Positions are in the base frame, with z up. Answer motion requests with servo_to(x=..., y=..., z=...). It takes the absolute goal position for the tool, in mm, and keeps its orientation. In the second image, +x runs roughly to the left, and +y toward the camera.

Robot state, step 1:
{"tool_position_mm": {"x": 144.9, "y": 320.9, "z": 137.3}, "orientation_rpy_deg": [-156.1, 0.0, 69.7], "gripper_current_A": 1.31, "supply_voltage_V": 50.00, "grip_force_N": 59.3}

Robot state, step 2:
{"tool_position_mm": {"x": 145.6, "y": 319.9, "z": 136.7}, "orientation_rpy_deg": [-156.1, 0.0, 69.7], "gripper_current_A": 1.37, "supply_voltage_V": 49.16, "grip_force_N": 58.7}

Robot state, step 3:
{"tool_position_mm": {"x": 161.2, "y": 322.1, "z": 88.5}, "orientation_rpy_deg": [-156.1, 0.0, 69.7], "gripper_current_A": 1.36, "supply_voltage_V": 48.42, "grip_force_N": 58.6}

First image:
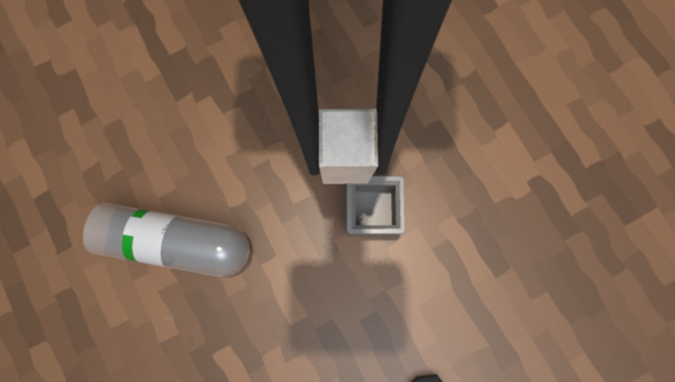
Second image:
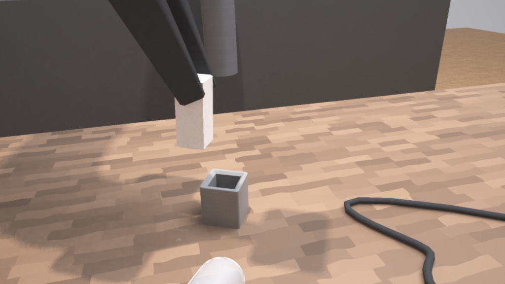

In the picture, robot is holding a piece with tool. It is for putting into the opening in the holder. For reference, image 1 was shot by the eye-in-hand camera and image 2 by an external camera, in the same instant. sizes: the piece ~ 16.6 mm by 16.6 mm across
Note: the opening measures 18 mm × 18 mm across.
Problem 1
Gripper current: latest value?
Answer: 1.36 A
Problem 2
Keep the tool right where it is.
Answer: servo_to(x=161.2, y=322.1, z=88.5)
